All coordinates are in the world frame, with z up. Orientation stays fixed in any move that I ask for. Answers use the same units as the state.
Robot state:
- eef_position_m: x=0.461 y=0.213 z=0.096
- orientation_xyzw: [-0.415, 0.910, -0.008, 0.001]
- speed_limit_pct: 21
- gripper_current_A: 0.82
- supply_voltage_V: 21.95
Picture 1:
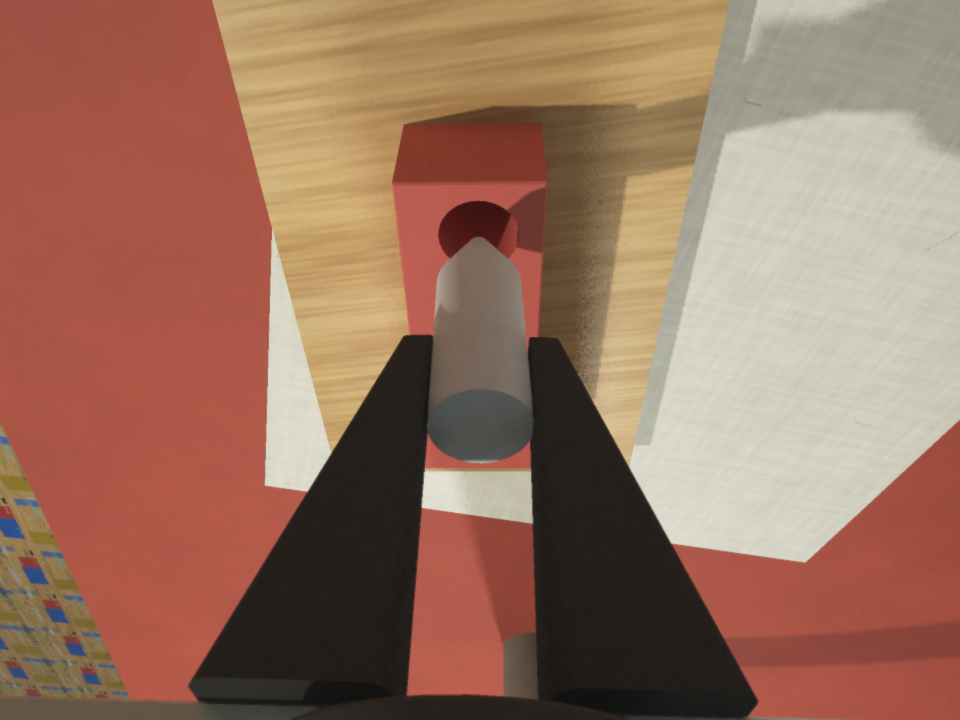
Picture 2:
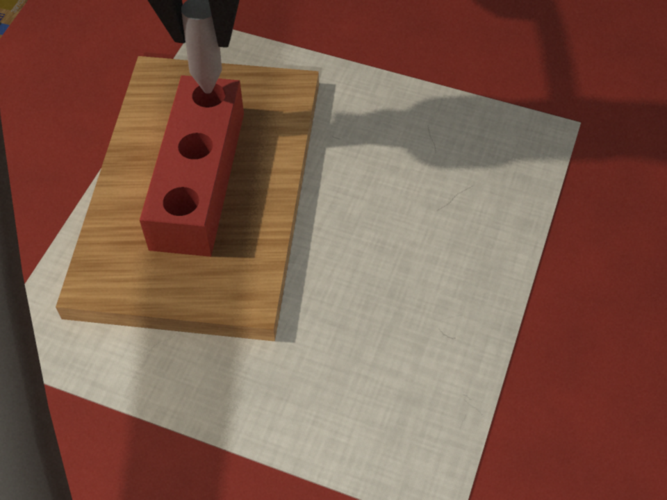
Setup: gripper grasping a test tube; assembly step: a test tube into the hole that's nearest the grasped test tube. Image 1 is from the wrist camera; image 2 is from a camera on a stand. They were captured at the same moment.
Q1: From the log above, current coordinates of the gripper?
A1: x=0.461 y=0.213 z=0.096
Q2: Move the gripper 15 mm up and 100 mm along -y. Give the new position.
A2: x=0.461 y=0.113 z=0.111
